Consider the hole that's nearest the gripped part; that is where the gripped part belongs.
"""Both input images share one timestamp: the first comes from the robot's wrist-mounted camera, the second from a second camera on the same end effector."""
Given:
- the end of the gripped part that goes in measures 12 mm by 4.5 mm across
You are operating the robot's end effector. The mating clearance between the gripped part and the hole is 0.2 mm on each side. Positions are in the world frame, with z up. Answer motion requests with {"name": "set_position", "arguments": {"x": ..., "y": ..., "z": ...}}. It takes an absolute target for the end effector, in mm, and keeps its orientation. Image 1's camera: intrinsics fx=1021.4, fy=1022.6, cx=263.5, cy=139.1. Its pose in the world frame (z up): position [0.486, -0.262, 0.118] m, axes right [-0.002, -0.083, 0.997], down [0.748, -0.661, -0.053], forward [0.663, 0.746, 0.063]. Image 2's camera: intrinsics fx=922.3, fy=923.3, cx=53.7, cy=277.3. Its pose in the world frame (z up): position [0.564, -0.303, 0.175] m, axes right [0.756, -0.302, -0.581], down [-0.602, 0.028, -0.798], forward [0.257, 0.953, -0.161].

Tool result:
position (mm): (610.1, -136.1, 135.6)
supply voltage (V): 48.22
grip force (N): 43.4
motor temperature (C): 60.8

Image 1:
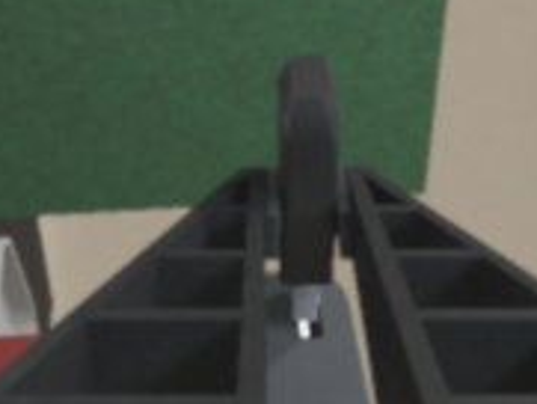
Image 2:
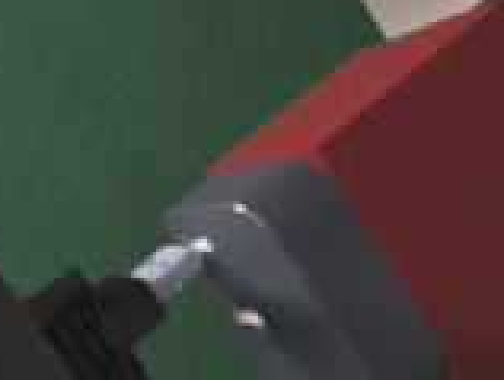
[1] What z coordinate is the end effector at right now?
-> 135.6 mm
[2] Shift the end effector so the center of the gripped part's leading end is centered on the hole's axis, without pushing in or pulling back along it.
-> {"name": "set_position", "arguments": {"x": 609.9, "y": -138.1, "z": 136.0}}
